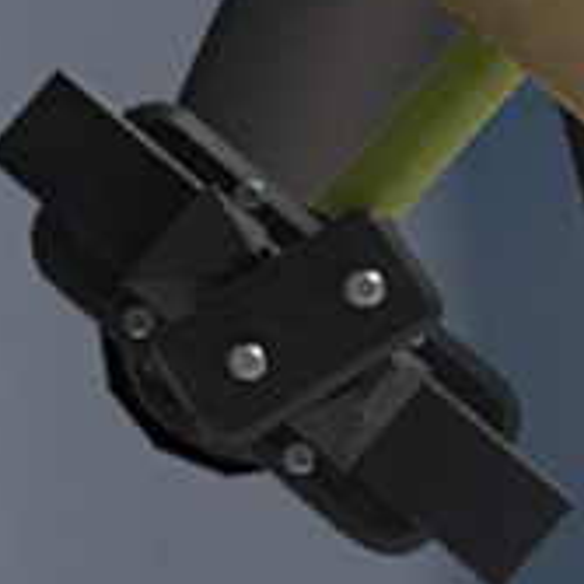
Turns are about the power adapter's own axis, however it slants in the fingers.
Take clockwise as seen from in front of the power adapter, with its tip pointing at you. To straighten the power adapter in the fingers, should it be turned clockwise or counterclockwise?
Counterclockwise

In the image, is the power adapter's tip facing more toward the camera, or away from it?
Toward
